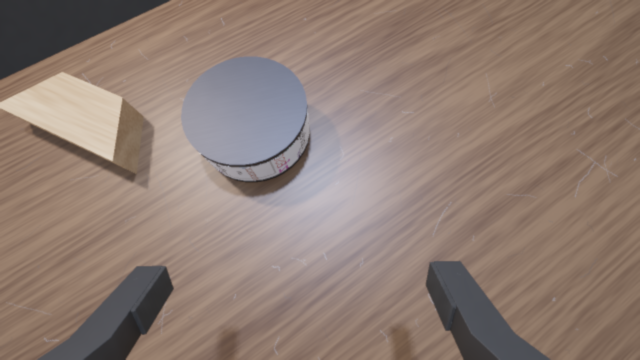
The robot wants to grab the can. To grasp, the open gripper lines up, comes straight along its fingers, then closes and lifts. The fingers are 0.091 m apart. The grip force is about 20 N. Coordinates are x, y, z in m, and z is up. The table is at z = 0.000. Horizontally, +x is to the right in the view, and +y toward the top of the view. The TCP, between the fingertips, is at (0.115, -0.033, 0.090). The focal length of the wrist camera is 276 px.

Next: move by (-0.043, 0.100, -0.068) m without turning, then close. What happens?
It's held firmly, and lifts cleanly.
